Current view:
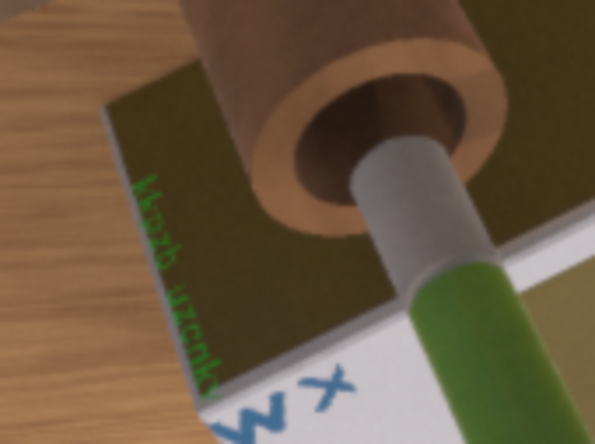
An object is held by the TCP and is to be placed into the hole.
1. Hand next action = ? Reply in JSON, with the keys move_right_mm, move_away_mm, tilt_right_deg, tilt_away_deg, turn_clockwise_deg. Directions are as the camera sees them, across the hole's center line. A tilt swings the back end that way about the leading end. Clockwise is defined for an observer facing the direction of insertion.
{"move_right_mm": -0.2, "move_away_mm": 0.8, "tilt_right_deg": 0, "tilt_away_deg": 0, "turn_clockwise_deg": 0}
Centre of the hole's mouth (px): (381, 141)
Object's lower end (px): (394, 163)
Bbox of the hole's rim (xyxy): [293, 73, 466, 206]
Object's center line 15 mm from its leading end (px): (464, 309)
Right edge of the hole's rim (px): (463, 100)
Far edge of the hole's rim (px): (406, 192)
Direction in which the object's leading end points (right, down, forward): [-0.29, -0.62, 0.73]

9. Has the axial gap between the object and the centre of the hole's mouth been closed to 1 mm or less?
No
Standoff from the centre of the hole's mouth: 3.3 mm
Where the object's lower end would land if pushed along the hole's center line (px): (380, 134)
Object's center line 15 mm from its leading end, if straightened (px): (466, 309)
